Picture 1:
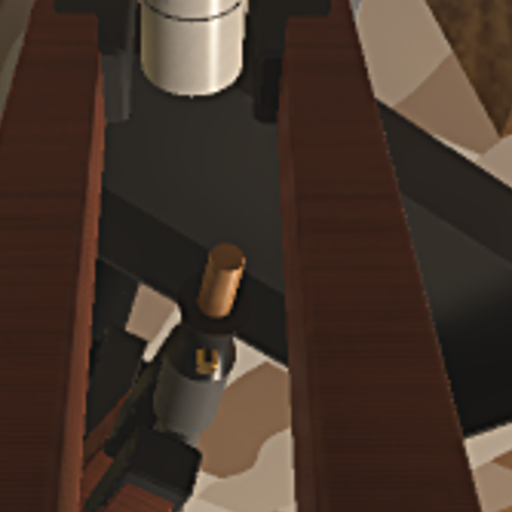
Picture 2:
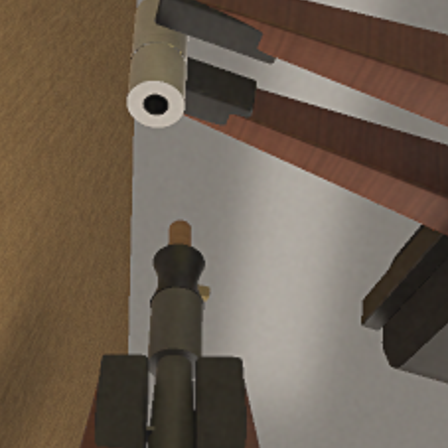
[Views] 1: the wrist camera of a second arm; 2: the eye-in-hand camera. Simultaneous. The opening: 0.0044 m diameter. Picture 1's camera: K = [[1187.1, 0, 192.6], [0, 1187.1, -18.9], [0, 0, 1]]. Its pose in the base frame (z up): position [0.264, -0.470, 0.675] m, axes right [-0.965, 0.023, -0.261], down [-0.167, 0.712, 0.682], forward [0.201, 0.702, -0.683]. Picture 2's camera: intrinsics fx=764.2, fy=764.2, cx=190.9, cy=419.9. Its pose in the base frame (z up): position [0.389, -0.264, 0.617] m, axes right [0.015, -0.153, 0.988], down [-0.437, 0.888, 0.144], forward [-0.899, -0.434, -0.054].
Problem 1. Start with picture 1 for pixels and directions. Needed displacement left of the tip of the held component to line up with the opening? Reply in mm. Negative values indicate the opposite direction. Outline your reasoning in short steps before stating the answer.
Leading end at (227, 257), opening at (191, 61)
Gap along the axis ≈ 23.6 mm
Pushed straight in, it lands at (234, 106)
Its miss has a component of 43.4 px right
Scale that way ≈ 9.64 px/mm
Offset = 43.4 / 9.64 = 4.5 mm
Final answer: +4.5
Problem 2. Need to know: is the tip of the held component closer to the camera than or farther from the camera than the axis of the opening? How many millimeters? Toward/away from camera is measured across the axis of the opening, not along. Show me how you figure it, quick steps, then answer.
Picture 1: leading end at (227, 257), opening at (191, 61)
Picture 2: leading end at (180, 228), opening at (155, 104)
Let g be the gap along the axis, d the offset away from picture 1's camera, and s the offset to the right in picture 1
s ≈ 4.5 mm
In picture 1 it looks 22.2 mm out along the axis: 0.75 g - 0.67 d + 0.02 s = 22.2
In picture 2 it looks 6.0 mm across the axis (right is positive): -0.99 d - 0.15 s = 6.0
Solving: g = 23.5 mm, d = -6.7 mm
Final answer: Closer, 6.7 mm
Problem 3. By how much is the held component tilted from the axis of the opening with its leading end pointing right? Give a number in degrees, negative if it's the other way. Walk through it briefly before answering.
Leading end at (227, 257)
30 mm back along its center line: (186, 399)
If it were straight, that would be at (221, 407)
The difference has a component of 35.1 px left
At about 7.72 px/mm, that's 35.1 / 7.72 = 4.5 mm
Its tail end leans asin(4.5 / 30) = 9° that way, so its leading end points right
Final answer: +9
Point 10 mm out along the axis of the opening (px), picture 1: (191, 128)
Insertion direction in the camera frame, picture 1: [0.01, -0.79, -0.61]
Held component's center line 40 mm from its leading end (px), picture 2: (172, 412)
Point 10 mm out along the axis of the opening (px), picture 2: (152, 145)
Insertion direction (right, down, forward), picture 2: [0.03, -0.90, 0.44]
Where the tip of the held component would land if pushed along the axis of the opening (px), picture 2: (185, 131)
